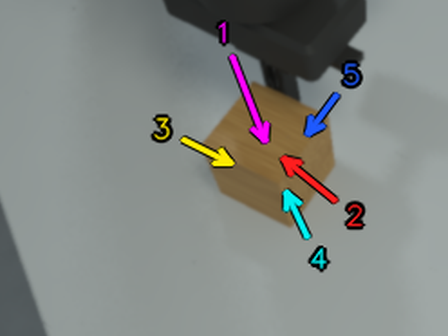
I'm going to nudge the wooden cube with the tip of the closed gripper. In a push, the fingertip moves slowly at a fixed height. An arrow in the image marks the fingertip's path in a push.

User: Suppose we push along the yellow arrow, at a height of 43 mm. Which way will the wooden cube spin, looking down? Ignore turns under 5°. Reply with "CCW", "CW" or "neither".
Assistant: CCW
